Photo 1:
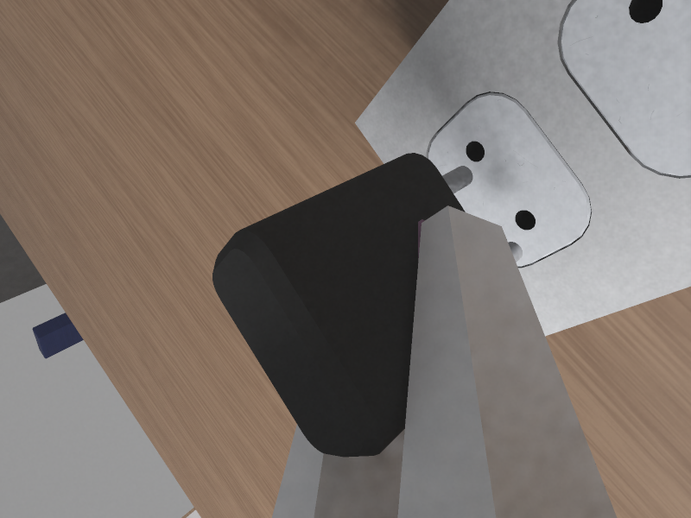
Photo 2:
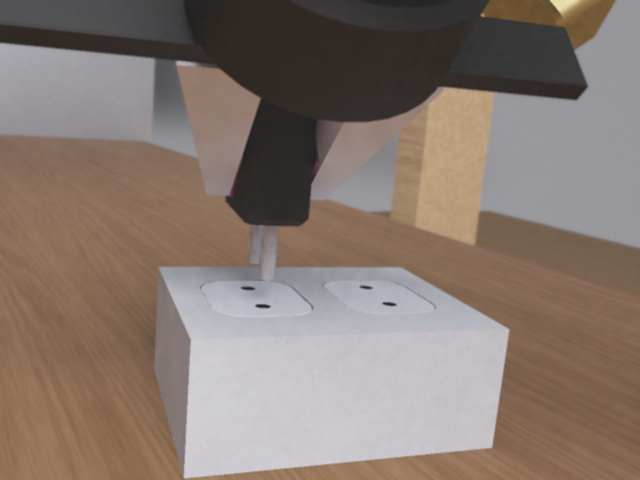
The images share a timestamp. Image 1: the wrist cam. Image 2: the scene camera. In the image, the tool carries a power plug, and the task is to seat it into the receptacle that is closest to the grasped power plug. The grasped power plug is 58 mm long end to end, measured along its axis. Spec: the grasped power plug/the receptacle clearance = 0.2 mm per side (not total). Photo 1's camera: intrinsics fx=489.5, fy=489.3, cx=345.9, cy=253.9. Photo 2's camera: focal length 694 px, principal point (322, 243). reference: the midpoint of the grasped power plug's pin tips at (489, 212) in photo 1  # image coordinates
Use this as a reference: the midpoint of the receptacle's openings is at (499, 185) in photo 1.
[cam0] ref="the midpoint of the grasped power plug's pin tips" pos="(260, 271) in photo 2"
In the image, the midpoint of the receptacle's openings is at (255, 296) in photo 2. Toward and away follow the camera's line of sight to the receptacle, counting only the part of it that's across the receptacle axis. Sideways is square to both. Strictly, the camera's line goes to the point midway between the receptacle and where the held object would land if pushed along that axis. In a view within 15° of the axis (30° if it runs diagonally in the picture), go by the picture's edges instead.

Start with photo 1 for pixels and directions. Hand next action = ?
Turn the power plug 3° anticlockwise, as seen from its tail end. Move the power plug 3.6 mm toward the top of the picture. Then guide it straight in.
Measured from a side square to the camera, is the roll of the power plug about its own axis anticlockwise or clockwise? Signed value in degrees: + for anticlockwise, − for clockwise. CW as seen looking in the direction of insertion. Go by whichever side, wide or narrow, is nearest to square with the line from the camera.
-4
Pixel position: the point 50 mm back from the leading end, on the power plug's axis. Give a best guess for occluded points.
(319, 329)
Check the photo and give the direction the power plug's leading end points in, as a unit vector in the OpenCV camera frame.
[0.69, -0.41, 0.60]
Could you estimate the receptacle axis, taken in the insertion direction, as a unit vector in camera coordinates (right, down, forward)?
[0.69, -0.41, 0.60]
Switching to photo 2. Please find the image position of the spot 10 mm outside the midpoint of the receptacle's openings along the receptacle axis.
(257, 265)
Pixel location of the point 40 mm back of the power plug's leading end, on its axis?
(270, 136)
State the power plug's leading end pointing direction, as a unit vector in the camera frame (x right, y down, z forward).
[-0.09, 0.98, 0.20]
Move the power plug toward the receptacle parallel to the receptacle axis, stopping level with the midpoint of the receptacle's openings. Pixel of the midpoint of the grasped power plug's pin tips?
(258, 300)
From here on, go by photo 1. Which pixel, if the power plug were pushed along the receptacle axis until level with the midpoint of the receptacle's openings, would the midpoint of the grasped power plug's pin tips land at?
(510, 198)
